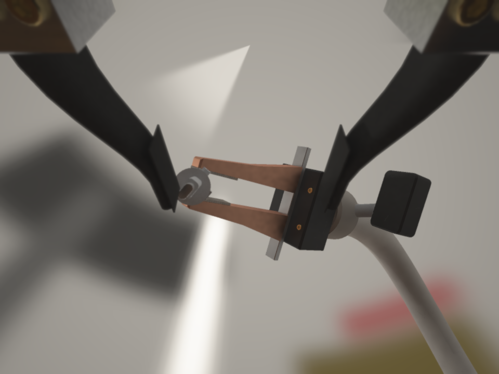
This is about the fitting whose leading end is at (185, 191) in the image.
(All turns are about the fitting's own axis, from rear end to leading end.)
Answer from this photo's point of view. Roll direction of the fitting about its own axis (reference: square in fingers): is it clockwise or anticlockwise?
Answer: Clockwise
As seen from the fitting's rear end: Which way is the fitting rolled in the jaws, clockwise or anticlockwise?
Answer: Anticlockwise
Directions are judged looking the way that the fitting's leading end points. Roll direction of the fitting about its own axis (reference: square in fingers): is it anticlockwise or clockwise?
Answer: Anticlockwise
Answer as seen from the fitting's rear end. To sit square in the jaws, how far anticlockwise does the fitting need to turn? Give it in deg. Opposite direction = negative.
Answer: -24
